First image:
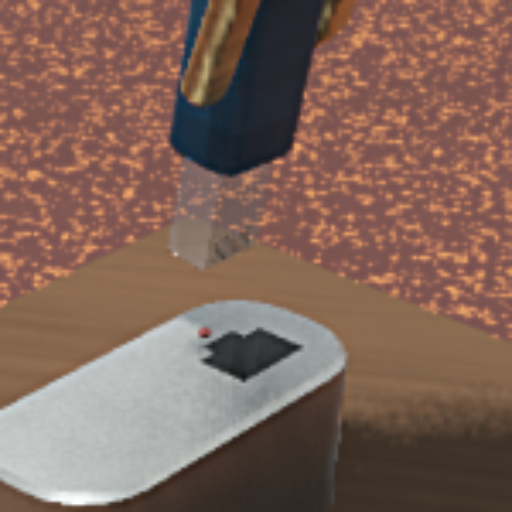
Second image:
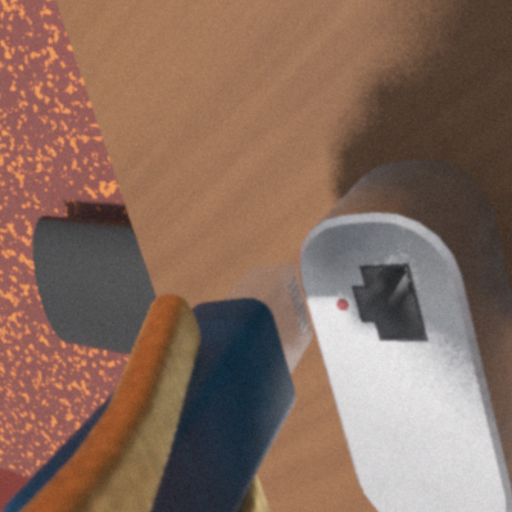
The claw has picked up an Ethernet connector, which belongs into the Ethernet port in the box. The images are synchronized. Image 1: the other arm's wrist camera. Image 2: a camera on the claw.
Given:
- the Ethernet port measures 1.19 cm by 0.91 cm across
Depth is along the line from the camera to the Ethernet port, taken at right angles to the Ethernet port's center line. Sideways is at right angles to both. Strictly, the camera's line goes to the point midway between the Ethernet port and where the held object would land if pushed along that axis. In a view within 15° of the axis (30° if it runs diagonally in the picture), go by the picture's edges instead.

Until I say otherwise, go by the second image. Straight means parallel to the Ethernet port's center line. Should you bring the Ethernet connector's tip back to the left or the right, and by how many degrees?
The right, 4°

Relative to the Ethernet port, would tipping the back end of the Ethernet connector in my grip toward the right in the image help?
No

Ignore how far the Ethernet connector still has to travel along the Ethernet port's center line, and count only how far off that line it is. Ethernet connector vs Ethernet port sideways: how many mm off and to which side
13.1 mm, left

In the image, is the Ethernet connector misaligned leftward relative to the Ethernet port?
Yes

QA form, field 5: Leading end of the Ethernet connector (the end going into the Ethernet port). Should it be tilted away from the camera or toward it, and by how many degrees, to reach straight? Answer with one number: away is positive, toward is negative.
-7°

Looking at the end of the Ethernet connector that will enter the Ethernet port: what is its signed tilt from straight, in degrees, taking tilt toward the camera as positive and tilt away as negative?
-7°
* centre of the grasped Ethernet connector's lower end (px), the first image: (211, 249)
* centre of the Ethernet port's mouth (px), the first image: (252, 354)
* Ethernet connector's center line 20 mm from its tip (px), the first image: (237, 113)
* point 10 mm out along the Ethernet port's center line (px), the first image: (255, 287)
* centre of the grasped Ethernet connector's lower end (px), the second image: (283, 300)
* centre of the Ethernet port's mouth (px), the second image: (393, 303)
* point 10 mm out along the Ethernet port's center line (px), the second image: (371, 340)
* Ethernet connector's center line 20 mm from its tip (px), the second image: (228, 376)
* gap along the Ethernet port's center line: 9.2 mm
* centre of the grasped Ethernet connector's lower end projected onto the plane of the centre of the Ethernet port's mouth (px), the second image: (309, 271)
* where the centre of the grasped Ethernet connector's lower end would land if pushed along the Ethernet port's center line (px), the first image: (209, 309)

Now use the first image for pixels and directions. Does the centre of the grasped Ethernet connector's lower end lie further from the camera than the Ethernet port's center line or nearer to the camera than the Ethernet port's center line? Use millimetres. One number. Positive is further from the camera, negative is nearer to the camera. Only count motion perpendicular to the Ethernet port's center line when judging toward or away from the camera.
12.5

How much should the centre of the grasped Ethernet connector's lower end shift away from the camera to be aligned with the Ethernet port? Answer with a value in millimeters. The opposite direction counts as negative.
-12.5
